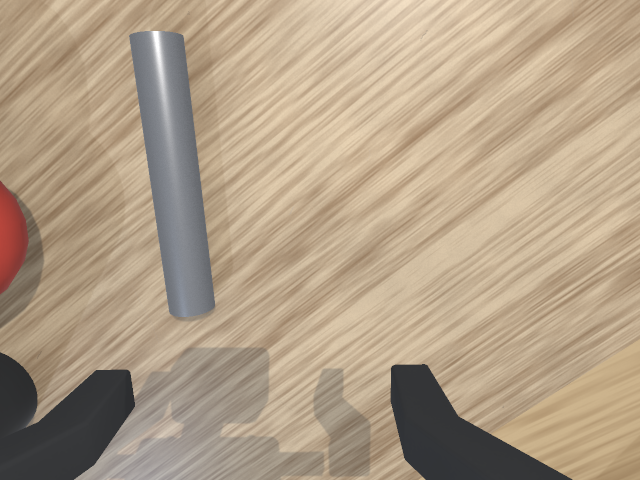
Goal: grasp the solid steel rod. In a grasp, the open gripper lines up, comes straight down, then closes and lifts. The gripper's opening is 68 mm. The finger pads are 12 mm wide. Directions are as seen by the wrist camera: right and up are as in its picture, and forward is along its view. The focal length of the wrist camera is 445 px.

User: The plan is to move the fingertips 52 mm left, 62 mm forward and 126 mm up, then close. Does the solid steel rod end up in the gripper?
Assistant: No

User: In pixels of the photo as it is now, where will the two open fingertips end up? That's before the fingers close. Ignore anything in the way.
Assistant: (69, 25) and (237, 20)

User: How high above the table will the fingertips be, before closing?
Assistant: 14 mm

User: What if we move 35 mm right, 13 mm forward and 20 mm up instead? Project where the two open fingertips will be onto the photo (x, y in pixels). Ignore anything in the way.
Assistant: (271, 305) and (505, 300)

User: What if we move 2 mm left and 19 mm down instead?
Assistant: (124, 461) and (381, 458)

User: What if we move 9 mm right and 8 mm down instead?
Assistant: (167, 418) and (426, 414)

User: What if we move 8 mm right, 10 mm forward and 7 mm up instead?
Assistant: (176, 353) and (414, 349)
